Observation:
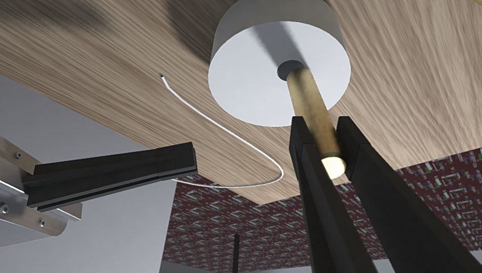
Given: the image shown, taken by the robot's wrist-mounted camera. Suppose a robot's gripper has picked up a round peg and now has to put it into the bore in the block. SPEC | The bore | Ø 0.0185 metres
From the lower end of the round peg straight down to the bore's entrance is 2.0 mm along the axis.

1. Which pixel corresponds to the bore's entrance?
[290, 71]

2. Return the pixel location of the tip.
[299, 78]

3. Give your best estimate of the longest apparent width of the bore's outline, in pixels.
29

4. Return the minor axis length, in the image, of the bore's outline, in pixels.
21

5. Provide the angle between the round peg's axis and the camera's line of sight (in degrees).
30

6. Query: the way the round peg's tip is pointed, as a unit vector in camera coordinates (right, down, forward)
[0.00, -0.65, 0.76]

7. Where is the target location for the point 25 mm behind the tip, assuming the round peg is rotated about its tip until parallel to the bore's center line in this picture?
[302, 106]

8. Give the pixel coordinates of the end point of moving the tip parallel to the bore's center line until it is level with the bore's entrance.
[299, 76]

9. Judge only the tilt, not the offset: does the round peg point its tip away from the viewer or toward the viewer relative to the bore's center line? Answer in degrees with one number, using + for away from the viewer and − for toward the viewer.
14

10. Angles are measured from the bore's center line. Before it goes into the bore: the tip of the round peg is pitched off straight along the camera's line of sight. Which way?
Away from the lens

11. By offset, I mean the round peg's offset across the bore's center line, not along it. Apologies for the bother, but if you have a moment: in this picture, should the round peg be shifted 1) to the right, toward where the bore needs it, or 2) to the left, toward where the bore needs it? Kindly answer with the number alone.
2

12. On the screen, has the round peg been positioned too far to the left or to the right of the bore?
It has been positioned too far to the right.

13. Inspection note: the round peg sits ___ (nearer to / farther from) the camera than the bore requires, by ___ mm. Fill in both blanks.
Farther from, 5.5 mm

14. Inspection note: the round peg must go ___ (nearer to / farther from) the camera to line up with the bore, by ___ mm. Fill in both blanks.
Nearer to, 5.5 mm

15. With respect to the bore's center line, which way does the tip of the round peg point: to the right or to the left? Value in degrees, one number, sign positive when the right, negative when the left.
-6

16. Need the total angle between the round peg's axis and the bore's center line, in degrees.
15
